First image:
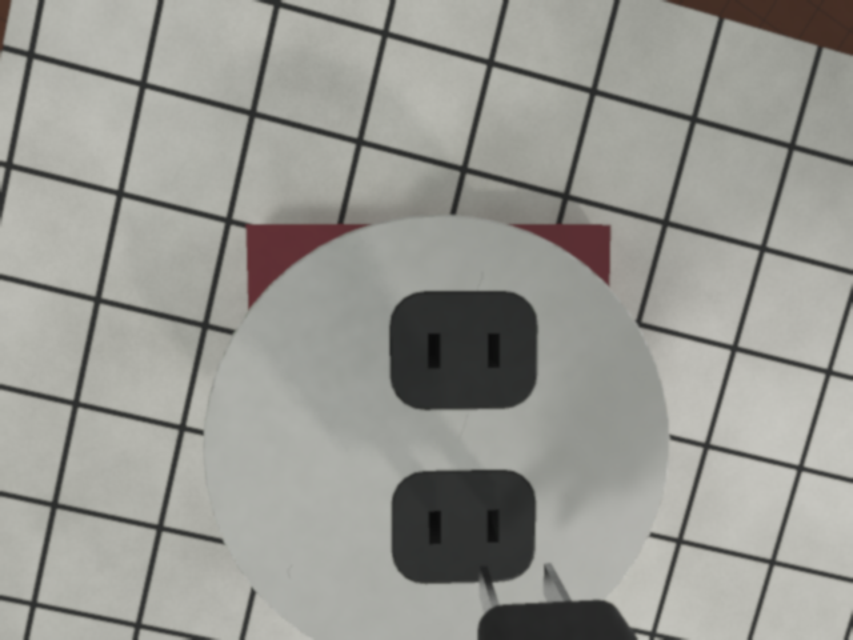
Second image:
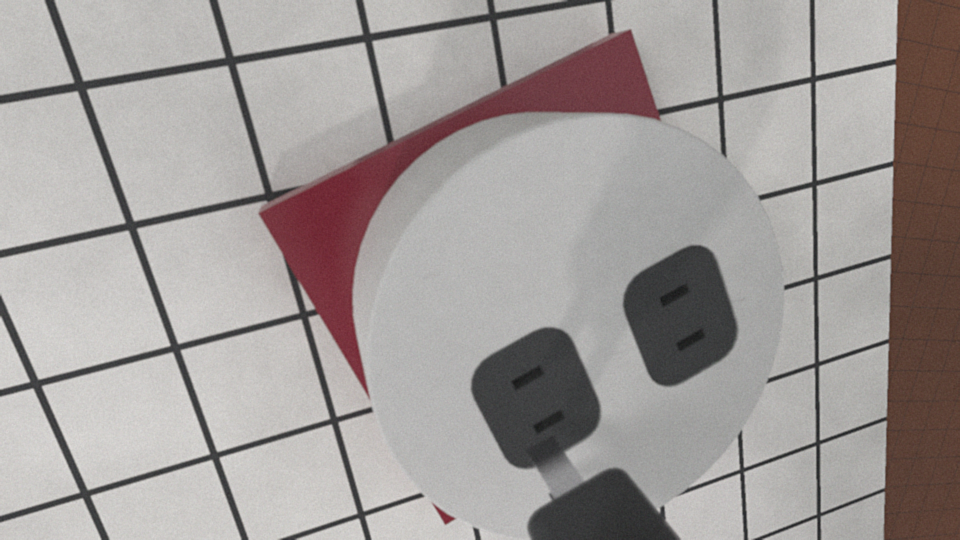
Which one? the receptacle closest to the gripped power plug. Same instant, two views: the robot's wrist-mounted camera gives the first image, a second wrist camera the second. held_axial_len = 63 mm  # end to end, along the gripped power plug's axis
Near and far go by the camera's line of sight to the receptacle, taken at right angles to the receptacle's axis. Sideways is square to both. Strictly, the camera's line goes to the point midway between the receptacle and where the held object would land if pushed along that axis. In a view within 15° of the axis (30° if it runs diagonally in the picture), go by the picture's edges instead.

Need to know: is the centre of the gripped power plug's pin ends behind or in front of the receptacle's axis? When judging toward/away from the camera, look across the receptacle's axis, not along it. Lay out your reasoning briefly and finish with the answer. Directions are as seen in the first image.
The first image: leading end at (514, 578), receptacle at (464, 527)
The second image: leading end at (551, 466), receptacle at (538, 400)
Let g be the gap along the axis, d the offset away from the first image's camera, and s the offset to the right in the first image
s ≈ 7.0 mm
In the first image it looks 11.1 mm out along the axis: 0.48 g + 0.88 d - 0.06 s = 11.1
In the second image it looks -6.7 mm across the axis (right is positive): -1.0 d + 0.1 s = -6.7
Solving: g = 10.4 mm, d = 7.4 mm
Answer: Behind

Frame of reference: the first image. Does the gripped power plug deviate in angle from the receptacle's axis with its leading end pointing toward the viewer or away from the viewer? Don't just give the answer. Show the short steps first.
If it were straight, the gripped power plug would be seen about 35° from end-on
It's seen about 36° from end-on
Its back end leans 36 - 35 = 1° away from the viewer, so its leading end points toward the viewer
Answer: Toward

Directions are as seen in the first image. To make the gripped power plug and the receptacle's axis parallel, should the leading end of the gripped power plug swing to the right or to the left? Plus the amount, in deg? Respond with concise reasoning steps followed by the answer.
Leading end at (514, 578)
10 mm back along its center line: (529, 615)
If it were straight, that would be at (527, 614)
The difference has a component of 1.2 px to the right
At about 5.72 px/mm, that's 1.2 / 5.72 = 0.2 mm
Its back end leans asin(0.2 / 10) = 1° that way, so its leading end points to the left
Answer: Right, 1°

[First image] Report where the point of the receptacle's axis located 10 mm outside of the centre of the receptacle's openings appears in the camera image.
(470, 552)

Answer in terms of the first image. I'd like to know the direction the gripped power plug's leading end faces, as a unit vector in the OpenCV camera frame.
[-0.07, -0.08, 0.99]

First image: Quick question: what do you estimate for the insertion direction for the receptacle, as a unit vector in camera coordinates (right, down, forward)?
[-0.04, -0.06, 1.00]

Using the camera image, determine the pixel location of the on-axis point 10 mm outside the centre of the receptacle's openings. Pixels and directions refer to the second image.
(555, 421)

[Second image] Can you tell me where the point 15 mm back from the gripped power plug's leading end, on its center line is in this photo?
(580, 512)

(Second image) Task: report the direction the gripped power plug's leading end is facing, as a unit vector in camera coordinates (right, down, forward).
[-0.26, -0.28, 0.92]

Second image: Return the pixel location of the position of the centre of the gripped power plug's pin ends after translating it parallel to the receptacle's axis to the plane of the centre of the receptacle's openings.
(533, 441)

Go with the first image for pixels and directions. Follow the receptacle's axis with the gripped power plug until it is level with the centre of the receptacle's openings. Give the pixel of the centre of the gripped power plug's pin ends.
(503, 548)

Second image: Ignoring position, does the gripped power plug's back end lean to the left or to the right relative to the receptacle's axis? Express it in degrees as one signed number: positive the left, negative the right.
1
